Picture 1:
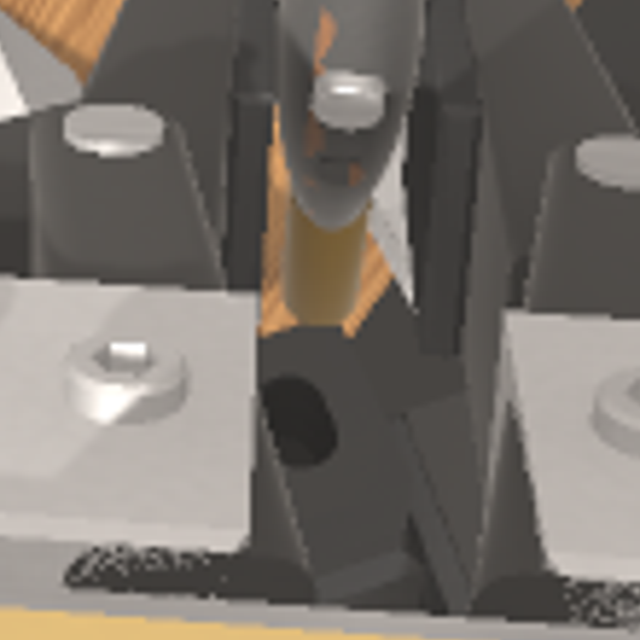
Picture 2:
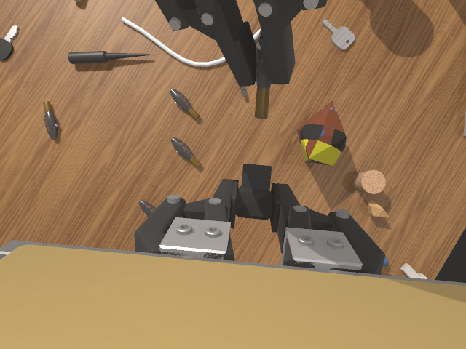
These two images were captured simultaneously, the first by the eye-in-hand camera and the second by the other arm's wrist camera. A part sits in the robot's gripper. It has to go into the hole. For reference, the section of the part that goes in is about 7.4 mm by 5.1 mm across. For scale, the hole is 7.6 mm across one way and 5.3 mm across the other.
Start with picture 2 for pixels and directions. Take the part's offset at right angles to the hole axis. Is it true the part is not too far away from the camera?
Yes
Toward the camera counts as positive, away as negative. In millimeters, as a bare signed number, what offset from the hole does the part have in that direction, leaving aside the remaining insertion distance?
1.3
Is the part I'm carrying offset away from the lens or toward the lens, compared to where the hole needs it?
It's offset toward the lens.
